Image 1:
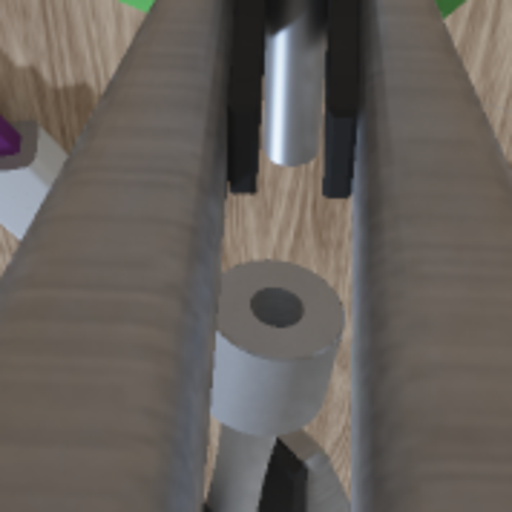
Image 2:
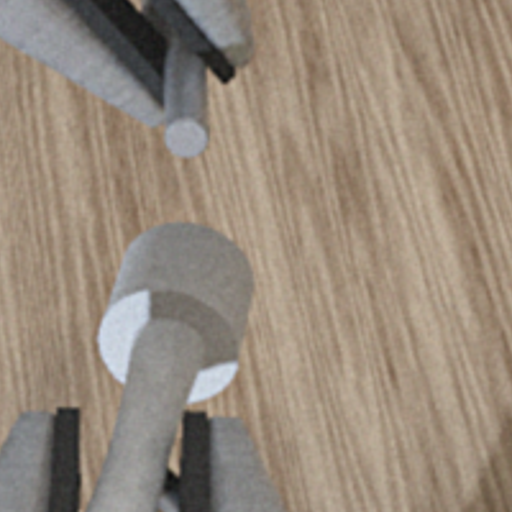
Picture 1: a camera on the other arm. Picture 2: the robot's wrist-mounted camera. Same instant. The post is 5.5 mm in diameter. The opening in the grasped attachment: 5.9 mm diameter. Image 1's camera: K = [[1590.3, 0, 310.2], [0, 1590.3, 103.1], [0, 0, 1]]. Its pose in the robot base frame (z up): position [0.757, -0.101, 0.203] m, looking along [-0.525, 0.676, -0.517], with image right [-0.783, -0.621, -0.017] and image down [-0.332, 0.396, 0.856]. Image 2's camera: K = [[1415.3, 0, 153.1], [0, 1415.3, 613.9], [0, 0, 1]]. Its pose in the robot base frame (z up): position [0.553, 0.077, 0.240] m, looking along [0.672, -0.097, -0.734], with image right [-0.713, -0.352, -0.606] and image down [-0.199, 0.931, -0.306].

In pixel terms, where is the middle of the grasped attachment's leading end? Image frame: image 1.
(277, 307)
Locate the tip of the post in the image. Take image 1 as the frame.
(291, 147)
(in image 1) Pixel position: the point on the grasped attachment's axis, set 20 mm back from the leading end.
(249, 427)
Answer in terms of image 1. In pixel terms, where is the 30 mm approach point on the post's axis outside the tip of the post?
(283, 337)
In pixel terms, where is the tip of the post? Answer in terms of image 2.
(187, 139)
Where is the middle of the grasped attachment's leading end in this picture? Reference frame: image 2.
(188, 278)
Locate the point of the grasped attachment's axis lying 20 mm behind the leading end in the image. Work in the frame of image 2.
(154, 396)
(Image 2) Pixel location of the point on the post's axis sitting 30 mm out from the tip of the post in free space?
(189, 292)
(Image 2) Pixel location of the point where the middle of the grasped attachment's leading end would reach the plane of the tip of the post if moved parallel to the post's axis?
(186, 148)
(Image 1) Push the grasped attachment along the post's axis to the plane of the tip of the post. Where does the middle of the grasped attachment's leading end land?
(283, 140)
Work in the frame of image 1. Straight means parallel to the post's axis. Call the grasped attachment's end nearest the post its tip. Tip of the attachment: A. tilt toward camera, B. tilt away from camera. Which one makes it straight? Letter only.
A
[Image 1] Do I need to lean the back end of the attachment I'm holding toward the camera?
No.
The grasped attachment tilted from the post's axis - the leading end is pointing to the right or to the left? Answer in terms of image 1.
Right
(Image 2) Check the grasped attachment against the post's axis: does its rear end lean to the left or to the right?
Left
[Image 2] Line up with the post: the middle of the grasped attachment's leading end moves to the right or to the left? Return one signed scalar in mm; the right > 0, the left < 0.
0
